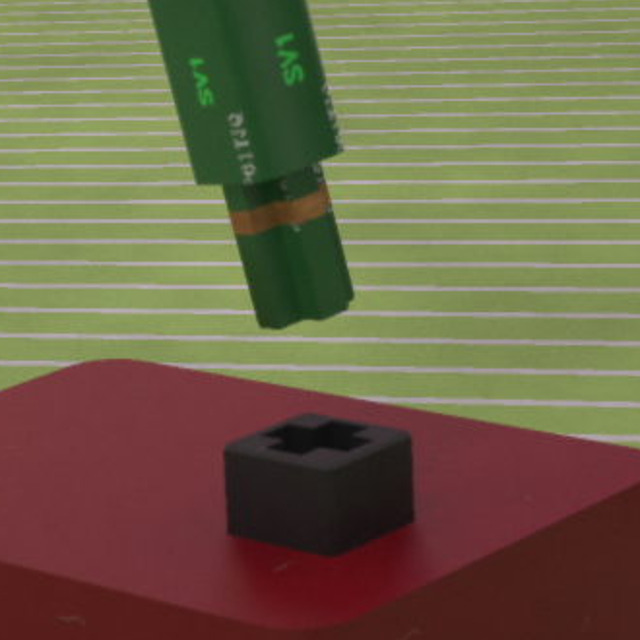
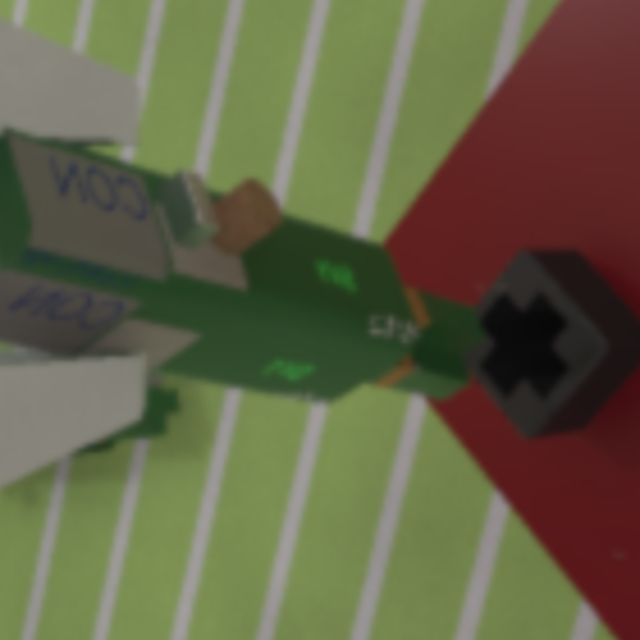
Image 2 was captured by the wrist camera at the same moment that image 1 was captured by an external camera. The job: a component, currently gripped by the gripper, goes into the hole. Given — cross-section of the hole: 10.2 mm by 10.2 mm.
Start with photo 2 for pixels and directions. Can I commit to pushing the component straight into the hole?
No. Tilt the component's tail end 10.8 degrees down in the image and 5.2 degrees away from the camera, pivoting on its leading end. Twist it 14.7 degrees counterclockwise, as seen from its tail end. Then slide it straight in.
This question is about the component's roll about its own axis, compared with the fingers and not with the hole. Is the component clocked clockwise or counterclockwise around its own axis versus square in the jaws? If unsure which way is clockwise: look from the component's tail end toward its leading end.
Counterclockwise
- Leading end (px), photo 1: (307, 314)
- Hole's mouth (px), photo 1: (317, 437)
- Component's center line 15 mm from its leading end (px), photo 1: (267, 158)
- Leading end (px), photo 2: (441, 347)
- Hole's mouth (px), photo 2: (523, 345)
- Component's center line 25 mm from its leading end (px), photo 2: (265, 302)
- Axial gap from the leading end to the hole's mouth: 12 mm
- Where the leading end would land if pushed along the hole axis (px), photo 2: (520, 340)
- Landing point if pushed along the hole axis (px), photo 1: (313, 438)
